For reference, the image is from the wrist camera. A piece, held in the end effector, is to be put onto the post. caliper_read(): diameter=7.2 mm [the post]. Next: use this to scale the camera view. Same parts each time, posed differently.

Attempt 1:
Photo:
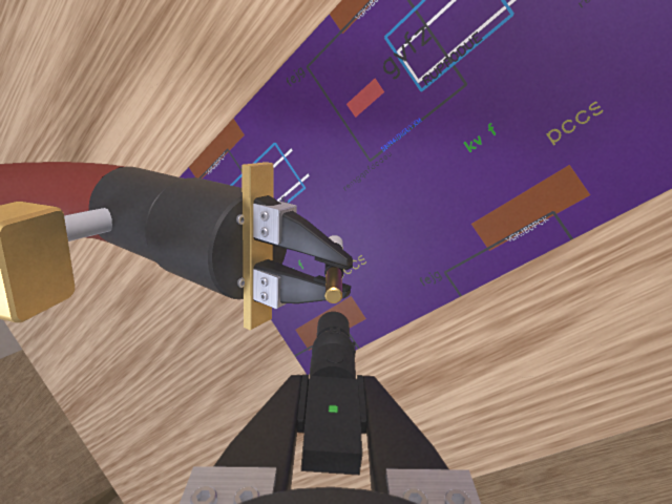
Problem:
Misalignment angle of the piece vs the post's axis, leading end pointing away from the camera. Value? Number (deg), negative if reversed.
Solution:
0
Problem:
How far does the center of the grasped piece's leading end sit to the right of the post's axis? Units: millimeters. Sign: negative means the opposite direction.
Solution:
0
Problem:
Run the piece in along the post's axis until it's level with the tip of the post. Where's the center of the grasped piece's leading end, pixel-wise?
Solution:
[333, 296]
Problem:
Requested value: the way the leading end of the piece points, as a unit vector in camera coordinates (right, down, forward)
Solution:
[0.00, -0.35, 0.94]

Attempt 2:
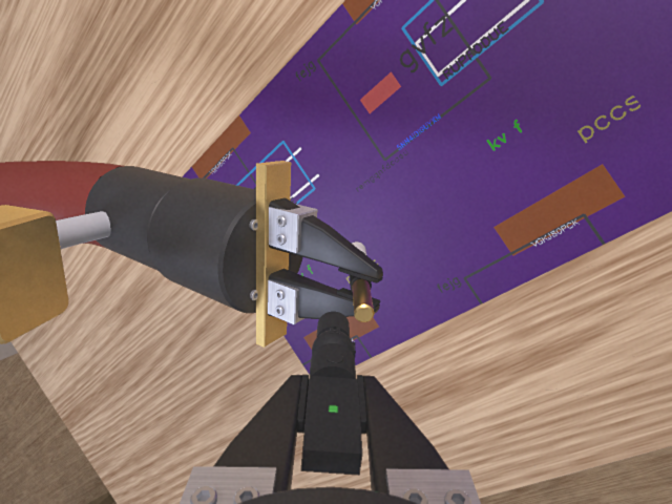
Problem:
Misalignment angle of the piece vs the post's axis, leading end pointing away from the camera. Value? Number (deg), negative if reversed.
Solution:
0
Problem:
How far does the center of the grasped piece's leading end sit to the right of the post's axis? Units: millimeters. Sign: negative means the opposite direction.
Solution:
-11
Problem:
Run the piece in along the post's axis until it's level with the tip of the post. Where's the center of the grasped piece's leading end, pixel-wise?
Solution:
[333, 324]
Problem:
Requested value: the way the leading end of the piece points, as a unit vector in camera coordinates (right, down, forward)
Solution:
[0.00, -0.35, 0.94]

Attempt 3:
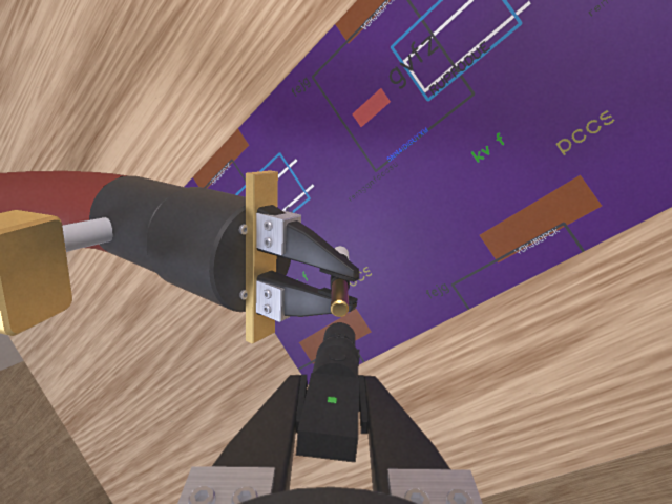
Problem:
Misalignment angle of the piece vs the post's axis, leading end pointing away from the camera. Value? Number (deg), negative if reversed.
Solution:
+7
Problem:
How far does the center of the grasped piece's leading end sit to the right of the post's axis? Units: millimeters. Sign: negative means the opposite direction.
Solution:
0
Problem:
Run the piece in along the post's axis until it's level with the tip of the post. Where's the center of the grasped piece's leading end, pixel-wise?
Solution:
[339, 318]
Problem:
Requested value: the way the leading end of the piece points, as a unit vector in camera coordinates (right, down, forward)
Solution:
[0.06, -0.21, 0.98]

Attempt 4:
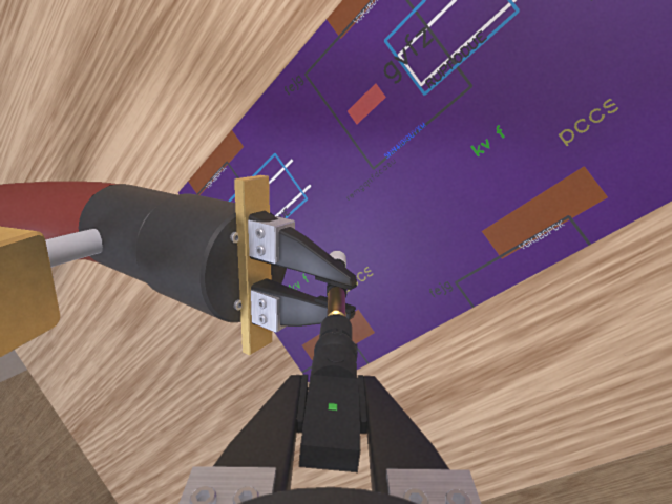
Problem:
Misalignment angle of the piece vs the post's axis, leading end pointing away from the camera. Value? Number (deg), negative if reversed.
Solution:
+1
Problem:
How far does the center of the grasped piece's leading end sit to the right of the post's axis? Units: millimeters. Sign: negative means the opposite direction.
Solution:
0
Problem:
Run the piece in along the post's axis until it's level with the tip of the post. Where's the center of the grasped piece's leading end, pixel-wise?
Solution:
[336, 320]
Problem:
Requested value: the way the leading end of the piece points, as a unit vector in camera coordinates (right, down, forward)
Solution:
[0.03, -0.32, 0.95]

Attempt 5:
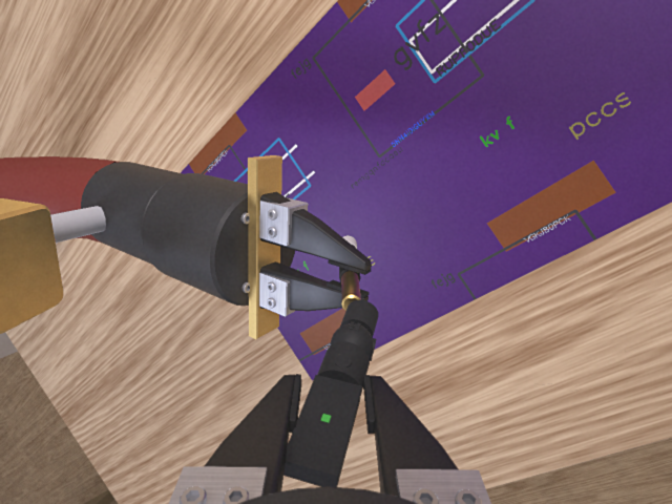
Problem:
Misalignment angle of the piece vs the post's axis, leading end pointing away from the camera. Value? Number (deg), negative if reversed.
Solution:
-10
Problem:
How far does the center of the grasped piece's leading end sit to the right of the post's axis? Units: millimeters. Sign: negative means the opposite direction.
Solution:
+4
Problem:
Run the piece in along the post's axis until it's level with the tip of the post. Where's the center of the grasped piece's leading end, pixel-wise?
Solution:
[361, 304]
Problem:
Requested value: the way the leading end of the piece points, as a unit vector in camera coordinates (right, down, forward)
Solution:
[0.26, -0.51, 0.82]

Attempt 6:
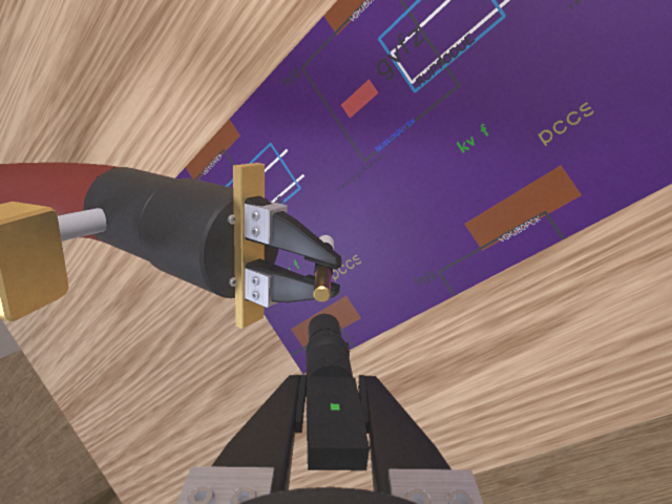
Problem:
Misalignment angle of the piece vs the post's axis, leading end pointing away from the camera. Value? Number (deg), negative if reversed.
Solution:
+2
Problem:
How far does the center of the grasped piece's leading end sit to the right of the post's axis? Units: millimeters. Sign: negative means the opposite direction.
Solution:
+2
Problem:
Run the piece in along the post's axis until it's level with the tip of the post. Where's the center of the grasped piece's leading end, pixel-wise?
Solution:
[325, 295]
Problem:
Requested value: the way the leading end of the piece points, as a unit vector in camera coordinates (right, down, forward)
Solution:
[-0.08, -0.32, 0.94]
